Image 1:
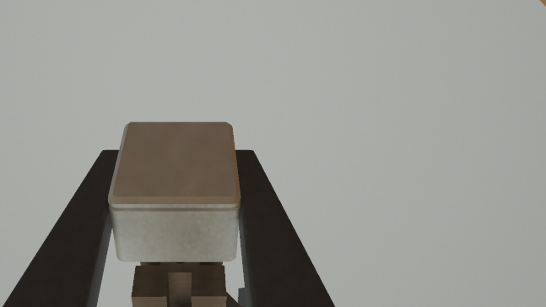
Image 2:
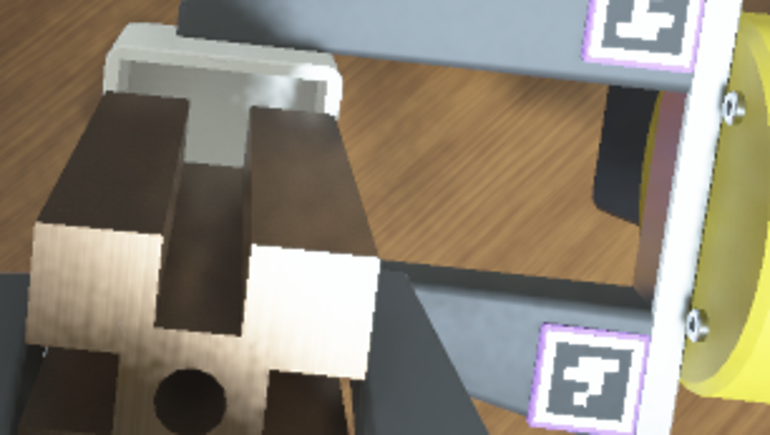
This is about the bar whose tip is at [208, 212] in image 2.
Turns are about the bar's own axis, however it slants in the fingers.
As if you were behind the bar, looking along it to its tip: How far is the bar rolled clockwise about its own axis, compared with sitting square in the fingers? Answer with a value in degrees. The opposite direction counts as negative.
7
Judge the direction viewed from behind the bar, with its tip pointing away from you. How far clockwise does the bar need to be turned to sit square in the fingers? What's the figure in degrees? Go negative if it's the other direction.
-7
